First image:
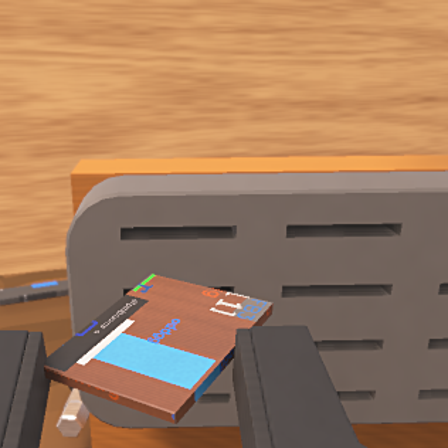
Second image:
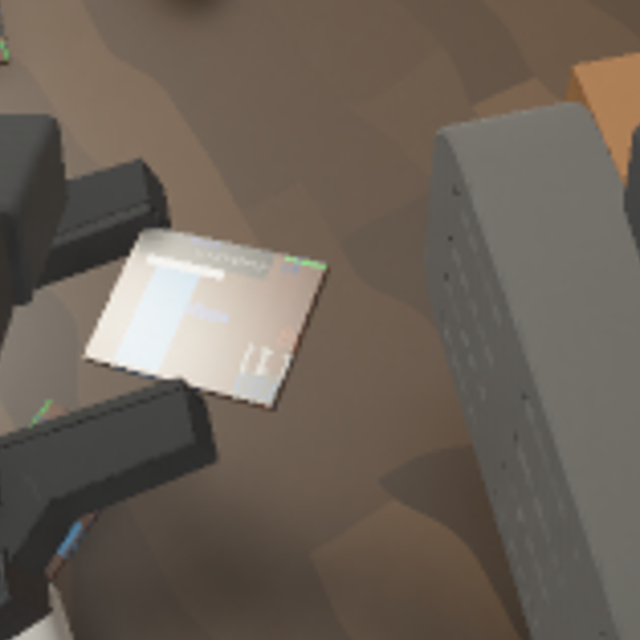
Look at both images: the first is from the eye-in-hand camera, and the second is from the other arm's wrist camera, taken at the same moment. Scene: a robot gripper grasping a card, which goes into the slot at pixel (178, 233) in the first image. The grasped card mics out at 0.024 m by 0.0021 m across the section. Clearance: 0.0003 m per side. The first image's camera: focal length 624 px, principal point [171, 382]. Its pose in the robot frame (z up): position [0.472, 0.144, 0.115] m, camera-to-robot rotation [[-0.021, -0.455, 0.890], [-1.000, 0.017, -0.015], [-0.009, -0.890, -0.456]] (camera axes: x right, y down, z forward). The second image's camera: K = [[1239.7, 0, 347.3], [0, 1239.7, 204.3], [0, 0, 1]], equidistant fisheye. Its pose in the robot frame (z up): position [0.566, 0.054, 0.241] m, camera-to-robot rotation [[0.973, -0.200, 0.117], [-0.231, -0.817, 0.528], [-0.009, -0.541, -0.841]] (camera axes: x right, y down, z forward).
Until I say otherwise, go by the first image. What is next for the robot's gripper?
Swing the card's back end 32° right and 11° up in the image, pivoting on its leading end. Move the card 4.6 mm left and 3.7 mm up in the image. Then push it straight in.
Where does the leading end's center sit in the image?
[209, 292]
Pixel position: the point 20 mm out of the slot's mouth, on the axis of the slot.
[182, 259]
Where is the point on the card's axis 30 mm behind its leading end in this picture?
[110, 386]
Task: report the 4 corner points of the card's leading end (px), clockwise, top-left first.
[151, 273], [273, 302], [272, 313], [152, 283]
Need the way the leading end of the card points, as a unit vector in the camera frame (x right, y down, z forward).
[0.52, -0.54, 0.66]
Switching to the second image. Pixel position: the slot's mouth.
[477, 258]
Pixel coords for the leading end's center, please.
[302, 336]
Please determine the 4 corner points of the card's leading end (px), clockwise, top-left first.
[327, 263], [330, 270], [275, 412], [271, 406]
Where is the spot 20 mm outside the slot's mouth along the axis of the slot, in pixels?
[346, 286]
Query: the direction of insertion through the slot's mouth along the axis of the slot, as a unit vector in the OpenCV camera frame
[0.97, -0.20, 0.12]
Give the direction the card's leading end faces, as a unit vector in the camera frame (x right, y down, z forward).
[0.93, 0.18, -0.34]
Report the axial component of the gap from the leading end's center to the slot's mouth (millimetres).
27.8 mm
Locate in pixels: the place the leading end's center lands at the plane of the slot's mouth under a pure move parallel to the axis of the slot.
[484, 296]
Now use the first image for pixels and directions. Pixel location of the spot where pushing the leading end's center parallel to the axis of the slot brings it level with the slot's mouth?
[199, 250]
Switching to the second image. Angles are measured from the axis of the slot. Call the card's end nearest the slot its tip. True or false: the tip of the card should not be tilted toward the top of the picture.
False
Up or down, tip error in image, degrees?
Down 23°
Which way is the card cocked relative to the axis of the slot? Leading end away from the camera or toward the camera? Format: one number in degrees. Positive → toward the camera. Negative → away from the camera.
26
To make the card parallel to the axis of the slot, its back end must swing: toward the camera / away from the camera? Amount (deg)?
toward, 26°
